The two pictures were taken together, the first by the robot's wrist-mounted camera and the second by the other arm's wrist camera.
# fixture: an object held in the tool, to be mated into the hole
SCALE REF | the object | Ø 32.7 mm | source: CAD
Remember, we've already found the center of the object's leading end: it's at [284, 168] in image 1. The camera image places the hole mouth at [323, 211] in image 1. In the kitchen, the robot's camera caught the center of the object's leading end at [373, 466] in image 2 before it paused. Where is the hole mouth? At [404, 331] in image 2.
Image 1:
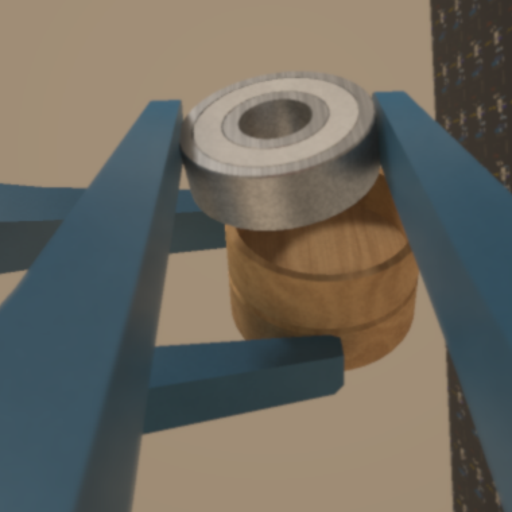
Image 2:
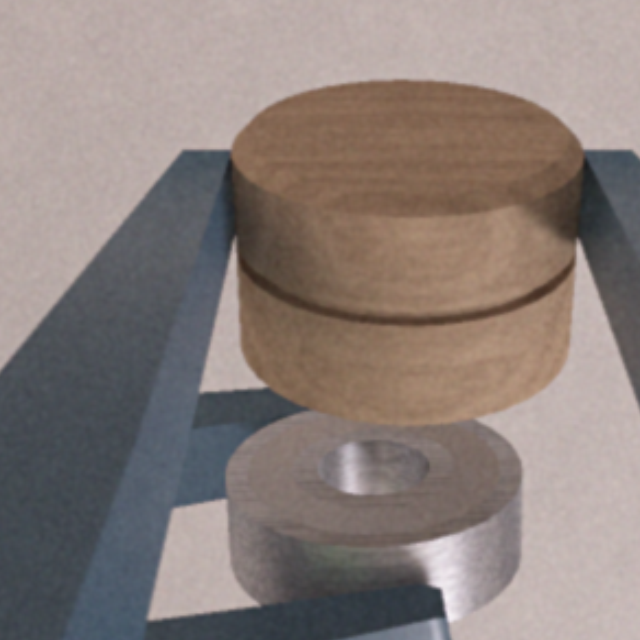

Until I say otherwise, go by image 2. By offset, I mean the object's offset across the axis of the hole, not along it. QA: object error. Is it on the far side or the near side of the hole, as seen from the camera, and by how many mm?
Near side, 7.5 mm
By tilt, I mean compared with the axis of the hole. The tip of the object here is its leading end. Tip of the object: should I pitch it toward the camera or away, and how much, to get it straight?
Toward, 7.7°
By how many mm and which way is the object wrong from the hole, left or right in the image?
3.2 mm left
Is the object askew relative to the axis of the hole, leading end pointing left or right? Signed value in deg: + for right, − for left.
-1.4
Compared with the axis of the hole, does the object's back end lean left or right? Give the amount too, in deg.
1.4° right
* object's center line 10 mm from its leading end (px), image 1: [275, 118]
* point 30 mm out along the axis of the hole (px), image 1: [326, 66]
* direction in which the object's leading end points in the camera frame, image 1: [0.16, 0.83, 0.54]
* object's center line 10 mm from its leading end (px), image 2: [375, 546]
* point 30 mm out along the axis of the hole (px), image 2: [401, 547]
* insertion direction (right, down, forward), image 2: [0.00, -0.92, -0.40]
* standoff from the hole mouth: 12.7 mm
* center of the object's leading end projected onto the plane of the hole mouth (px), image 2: [374, 367]
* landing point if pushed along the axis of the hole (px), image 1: [285, 226]
